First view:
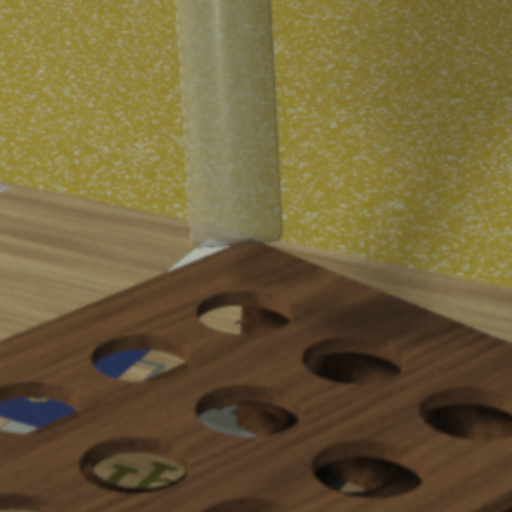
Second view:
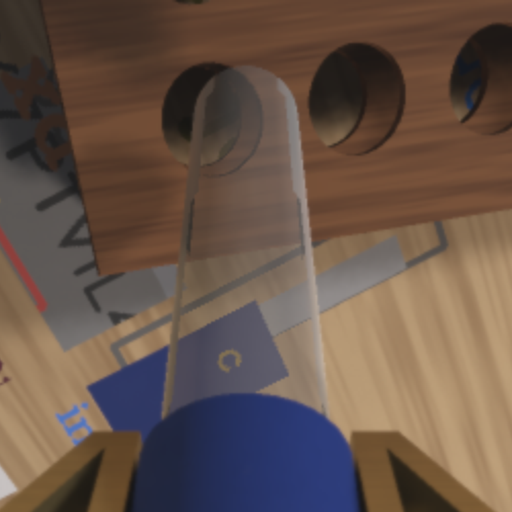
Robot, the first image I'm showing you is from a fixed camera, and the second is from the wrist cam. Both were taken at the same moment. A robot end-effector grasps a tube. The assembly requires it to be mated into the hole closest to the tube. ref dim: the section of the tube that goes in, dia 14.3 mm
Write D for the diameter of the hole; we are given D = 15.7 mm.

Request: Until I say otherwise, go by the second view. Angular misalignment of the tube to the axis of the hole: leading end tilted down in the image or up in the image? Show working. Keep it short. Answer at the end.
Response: Leading end at [245, 119]
50 mm back along its center line: [245, 351]
If it were straight, that would be at [358, 138]
The difference has a component of 217.9 px down in the image
At about 11.98 px/mm, that's 217.9 / 11.98 = 18.2 mm
Its rear end leans asin(18.2 / 50) = 21° that way, so its leading end points up in the image
=> up

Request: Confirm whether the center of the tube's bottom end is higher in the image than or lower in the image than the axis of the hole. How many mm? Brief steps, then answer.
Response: Leading end at [245, 119], hole at [213, 121]
Gap along the axis ≈ 12.7 mm
Pushed straight in, it lands at [230, 117]
Its miss has a component of 4.3 px up in the image
Scale that way ≈ 7.35 px/mm
Offset = 4.3 / 7.35 = 0.6 mm
=> 0.6 mm higher

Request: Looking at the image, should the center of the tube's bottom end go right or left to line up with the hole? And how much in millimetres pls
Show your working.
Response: Leading end at [245, 119], hole at [213, 121]
Gap along the axis ≈ 12.7 mm
Pushed straight in, it lands at [230, 117]
Its miss has a component of 17.9 px right
Scale that way ≈ 6.49 px/mm
Offset = 17.9 / 6.49 = 2.8 mm
=> 2.8 mm left

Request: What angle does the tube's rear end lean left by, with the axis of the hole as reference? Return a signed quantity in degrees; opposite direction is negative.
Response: 10
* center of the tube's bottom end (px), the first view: [237, 244]
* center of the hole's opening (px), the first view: [244, 312]
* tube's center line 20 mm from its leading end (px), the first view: [229, 112]
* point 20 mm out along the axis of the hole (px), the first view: [250, 194]
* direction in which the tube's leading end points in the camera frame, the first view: [0.09, 0.97, 0.21]
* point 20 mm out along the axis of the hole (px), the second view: [234, 126]
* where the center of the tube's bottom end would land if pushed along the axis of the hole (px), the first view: [233, 317]
